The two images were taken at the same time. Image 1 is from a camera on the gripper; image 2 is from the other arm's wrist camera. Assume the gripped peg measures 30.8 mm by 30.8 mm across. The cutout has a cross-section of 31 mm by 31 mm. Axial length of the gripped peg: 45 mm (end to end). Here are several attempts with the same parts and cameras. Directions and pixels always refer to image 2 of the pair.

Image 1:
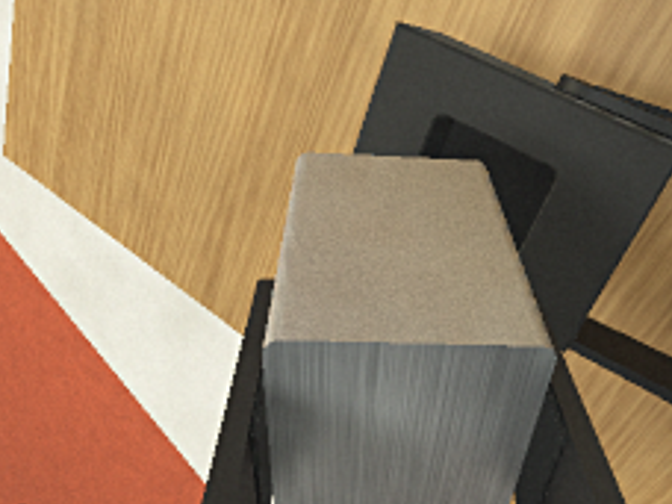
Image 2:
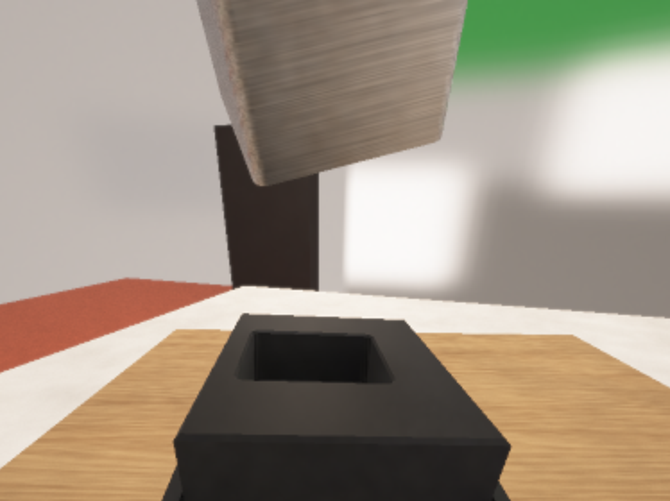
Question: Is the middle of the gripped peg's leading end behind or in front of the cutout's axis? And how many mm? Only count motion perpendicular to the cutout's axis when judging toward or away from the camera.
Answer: 0.1 mm behind
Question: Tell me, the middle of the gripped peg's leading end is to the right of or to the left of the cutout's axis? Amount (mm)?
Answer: 0.0 mm

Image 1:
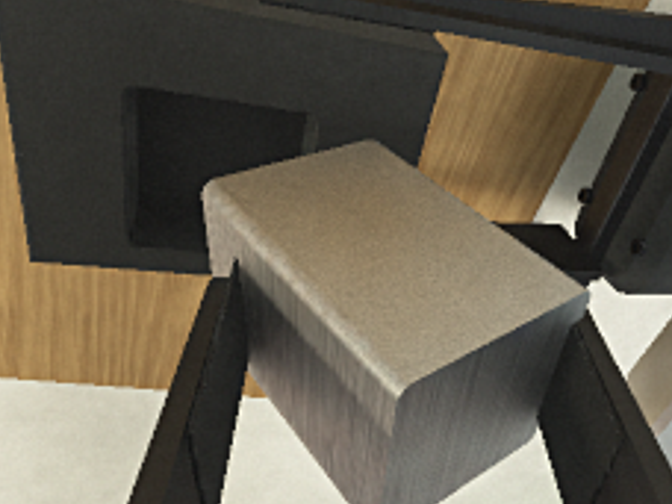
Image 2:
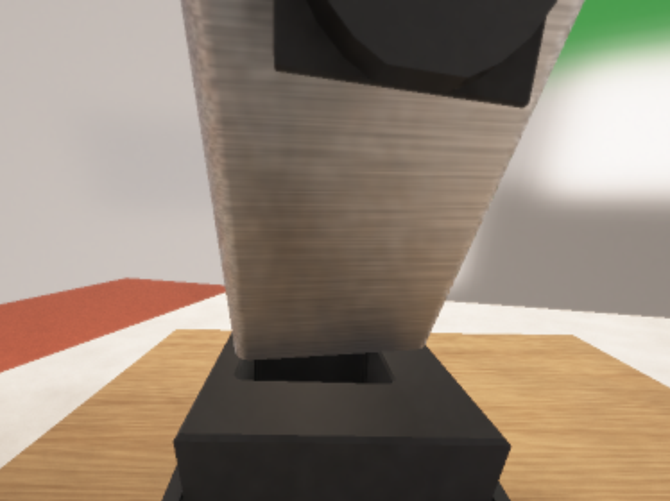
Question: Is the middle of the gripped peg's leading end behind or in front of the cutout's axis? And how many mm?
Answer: 13.3 mm in front
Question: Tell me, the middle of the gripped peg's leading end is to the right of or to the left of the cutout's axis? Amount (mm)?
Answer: 0.8 mm right

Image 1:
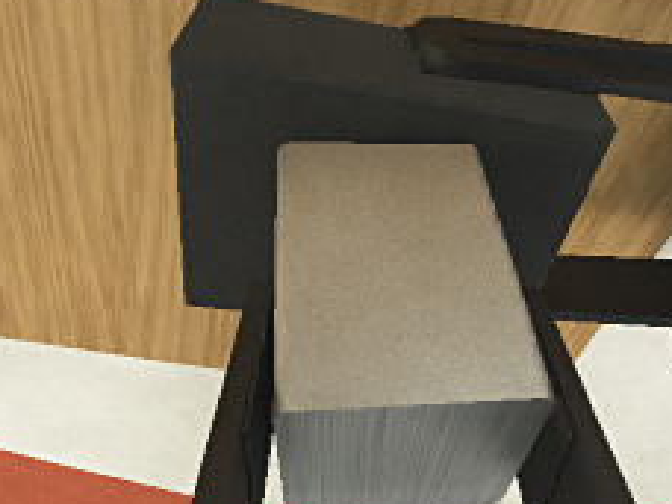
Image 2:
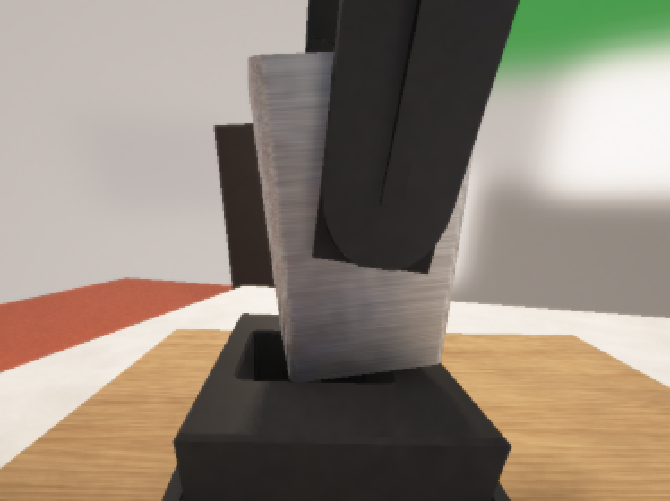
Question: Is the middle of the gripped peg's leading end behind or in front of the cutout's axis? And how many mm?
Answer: 0.5 mm behind
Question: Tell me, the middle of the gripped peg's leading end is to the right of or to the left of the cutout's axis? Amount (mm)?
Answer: 8.4 mm right
